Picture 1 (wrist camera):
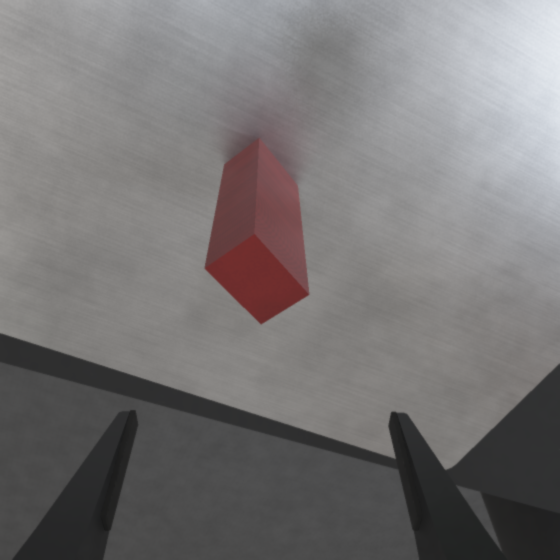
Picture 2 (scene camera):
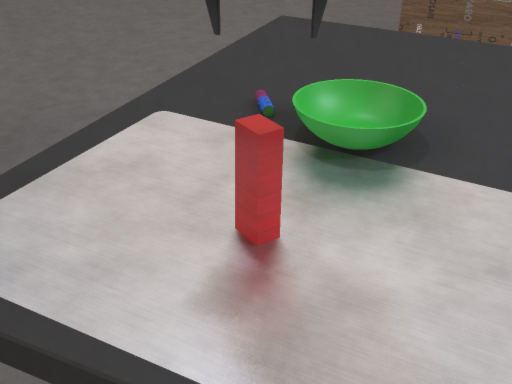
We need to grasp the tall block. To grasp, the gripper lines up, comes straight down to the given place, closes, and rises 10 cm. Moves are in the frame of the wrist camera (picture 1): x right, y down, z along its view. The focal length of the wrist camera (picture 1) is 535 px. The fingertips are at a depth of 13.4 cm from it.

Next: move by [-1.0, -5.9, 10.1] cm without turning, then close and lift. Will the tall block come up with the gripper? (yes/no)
yes

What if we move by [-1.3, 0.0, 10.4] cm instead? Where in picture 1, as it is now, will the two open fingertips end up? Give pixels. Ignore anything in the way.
[170, 356] and [312, 358]
